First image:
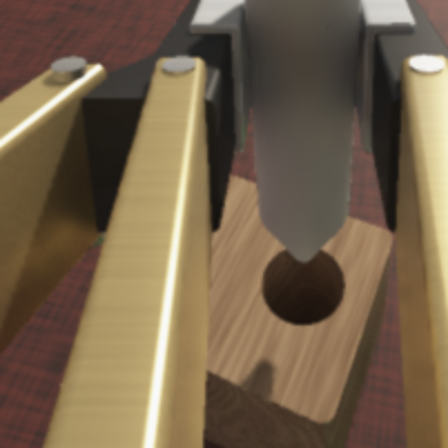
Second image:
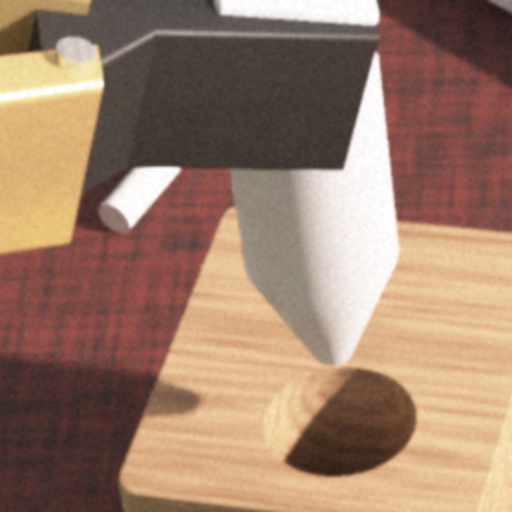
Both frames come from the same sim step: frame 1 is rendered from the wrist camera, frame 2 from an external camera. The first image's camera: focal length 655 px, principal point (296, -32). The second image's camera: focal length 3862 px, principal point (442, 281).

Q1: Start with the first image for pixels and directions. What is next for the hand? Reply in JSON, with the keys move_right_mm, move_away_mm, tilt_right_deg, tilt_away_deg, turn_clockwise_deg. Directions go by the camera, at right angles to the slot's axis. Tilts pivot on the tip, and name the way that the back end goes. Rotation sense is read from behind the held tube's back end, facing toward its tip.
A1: {"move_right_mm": -0.3, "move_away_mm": -0.1, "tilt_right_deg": 0, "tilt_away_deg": 0, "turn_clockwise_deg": 0}
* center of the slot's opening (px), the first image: (303, 283)
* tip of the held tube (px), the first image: (303, 251)
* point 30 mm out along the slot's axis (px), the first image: (301, 210)
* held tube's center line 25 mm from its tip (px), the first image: (303, 186)
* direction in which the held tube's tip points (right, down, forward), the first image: [0.01, 0.82, 0.57]
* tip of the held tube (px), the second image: (332, 352)
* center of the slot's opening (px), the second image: (340, 421)
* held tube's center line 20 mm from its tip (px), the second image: (319, 245)
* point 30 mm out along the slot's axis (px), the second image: (320, 263)
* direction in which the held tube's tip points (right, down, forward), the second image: [0.07, 0.72, 0.69]
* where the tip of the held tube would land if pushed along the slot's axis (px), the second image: (341, 422)
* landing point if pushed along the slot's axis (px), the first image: (304, 282)
